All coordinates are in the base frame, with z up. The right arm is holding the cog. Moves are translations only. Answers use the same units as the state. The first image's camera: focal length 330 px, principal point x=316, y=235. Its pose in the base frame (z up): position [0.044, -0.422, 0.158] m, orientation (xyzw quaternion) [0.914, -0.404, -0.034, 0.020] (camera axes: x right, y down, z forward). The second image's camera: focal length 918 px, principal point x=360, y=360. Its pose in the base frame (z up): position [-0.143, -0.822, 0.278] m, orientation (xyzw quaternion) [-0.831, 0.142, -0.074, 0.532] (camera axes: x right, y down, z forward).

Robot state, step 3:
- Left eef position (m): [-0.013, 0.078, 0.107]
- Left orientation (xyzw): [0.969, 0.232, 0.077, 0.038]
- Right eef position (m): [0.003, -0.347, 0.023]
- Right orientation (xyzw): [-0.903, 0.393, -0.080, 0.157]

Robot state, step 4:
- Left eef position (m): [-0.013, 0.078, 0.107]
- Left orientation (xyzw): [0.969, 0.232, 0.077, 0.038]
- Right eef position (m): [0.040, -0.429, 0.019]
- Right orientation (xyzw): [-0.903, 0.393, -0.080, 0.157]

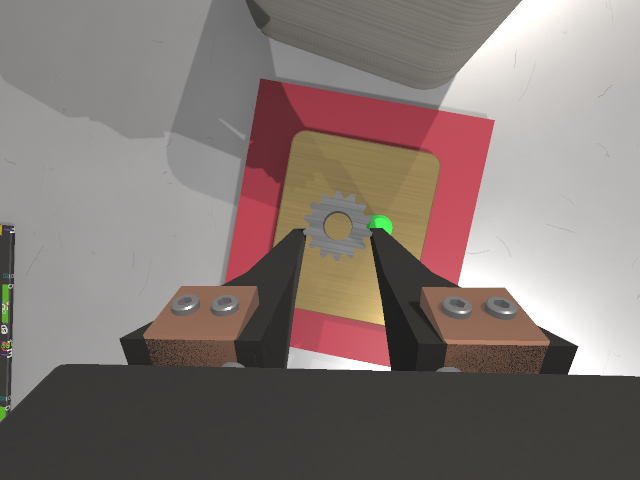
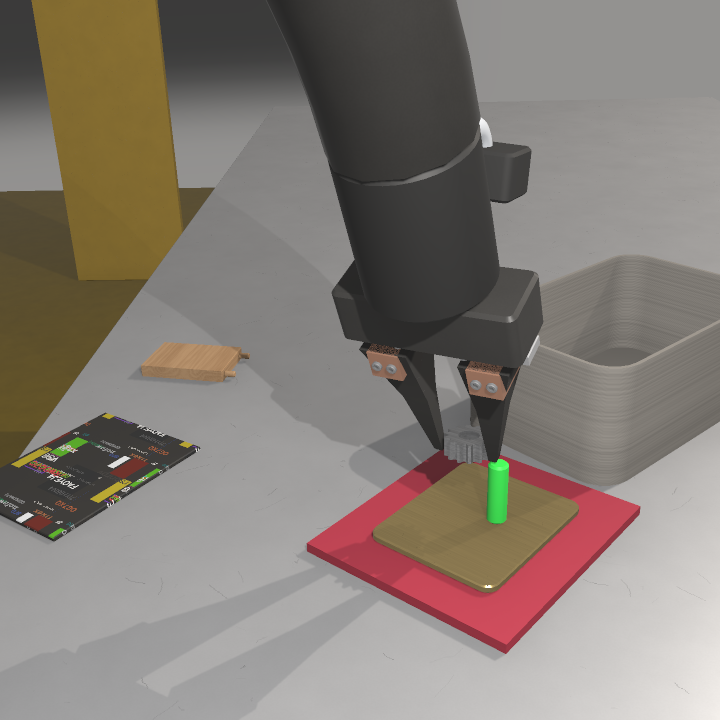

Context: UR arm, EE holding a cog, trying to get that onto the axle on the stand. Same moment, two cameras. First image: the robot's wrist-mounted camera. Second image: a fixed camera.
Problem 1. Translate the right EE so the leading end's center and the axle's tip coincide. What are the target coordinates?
[0.051, -0.442, 0.018]
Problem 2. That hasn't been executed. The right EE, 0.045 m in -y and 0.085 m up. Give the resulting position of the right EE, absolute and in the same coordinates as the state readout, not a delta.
[0.040, -0.474, 0.104]
